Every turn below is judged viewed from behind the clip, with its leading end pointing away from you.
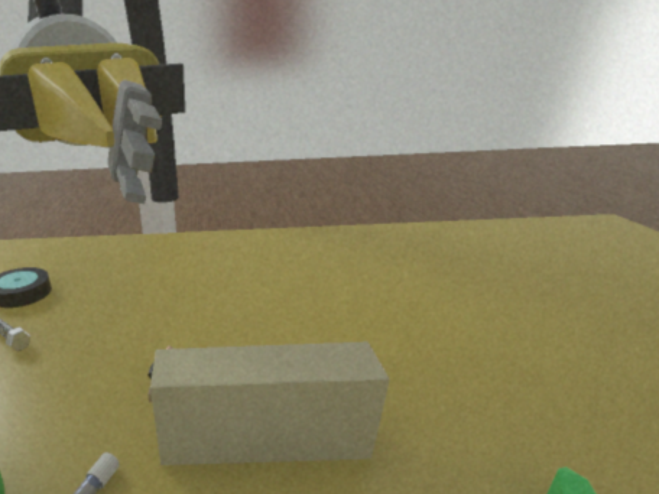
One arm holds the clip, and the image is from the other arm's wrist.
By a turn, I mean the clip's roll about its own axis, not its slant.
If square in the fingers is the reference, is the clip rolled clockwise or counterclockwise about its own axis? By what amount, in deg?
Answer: 17.5 deg counterclockwise
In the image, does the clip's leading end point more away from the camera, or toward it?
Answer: Toward
